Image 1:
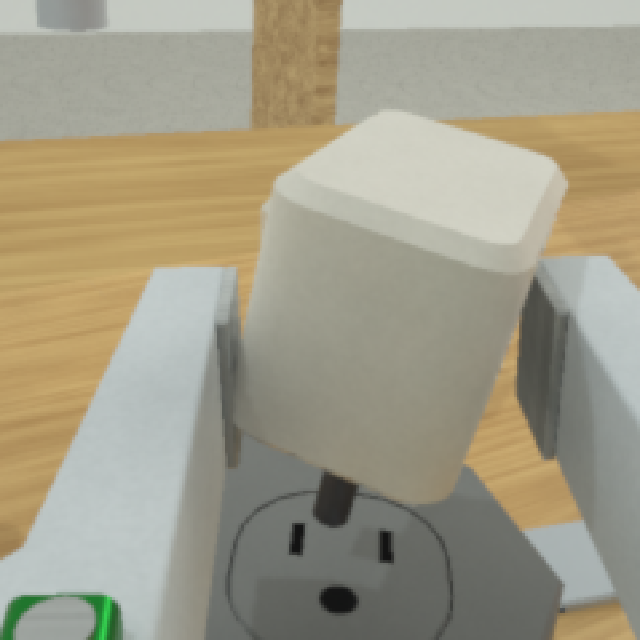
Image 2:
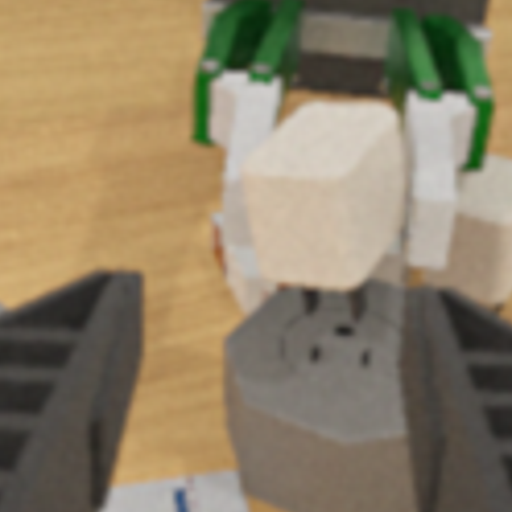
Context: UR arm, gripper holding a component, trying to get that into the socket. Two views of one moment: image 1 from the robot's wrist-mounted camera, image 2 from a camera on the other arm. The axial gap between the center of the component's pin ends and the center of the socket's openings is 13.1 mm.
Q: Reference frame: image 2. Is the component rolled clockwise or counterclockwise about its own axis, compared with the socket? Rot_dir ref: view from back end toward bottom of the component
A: Clockwise
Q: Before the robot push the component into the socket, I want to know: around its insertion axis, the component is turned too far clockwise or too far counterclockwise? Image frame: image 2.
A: Too far clockwise
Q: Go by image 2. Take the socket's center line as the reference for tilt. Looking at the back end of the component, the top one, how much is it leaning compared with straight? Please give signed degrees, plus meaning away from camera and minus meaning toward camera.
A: +1.9°
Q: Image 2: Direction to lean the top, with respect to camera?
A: Toward the camera.
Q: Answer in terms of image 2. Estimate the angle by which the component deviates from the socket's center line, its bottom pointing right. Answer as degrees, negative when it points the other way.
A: 9.3
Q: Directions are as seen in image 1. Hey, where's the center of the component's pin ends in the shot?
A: (345, 491)
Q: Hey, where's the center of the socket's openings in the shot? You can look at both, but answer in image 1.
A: (340, 567)
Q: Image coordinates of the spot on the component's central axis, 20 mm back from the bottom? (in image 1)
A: (381, 366)
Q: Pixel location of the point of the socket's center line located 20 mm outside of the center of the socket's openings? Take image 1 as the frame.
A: (349, 448)
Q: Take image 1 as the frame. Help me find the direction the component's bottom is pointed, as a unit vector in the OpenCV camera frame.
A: [-0.20, 0.88, 0.43]
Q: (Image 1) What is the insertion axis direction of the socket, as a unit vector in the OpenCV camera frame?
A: [-0.04, 0.91, 0.41]
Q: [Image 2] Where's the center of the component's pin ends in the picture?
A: (344, 302)
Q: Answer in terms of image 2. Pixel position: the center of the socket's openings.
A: (342, 344)
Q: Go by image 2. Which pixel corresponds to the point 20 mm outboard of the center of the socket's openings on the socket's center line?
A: (345, 279)
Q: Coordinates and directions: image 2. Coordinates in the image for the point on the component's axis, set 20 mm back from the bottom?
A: (334, 233)
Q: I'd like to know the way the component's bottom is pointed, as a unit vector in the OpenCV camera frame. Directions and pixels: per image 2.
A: [0.15, 0.88, 0.45]
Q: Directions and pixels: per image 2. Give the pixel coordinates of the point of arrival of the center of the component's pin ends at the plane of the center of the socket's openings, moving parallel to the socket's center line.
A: (343, 344)
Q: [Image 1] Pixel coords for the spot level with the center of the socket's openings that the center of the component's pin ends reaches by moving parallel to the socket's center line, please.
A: (339, 567)
